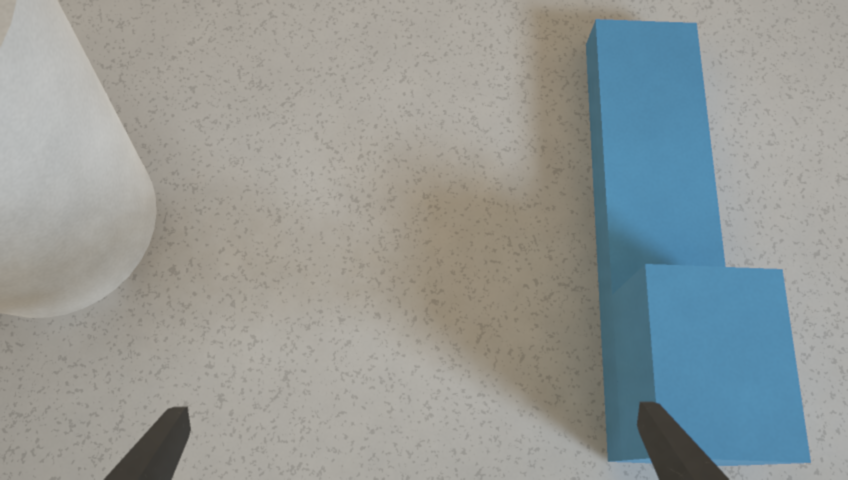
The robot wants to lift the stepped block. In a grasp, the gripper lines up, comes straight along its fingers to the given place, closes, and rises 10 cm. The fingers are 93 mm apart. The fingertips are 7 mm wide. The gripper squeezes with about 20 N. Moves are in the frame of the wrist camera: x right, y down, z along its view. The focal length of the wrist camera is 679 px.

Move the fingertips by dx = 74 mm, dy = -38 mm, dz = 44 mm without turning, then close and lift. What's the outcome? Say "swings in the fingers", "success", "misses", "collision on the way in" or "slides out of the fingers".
success

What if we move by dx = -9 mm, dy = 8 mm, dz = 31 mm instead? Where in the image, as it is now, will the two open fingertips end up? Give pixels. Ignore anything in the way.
(195, 418) and (562, 415)

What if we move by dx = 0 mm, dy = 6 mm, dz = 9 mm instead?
(204, 436) and (624, 431)

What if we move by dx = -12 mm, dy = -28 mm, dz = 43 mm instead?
(201, 273) and (545, 271)
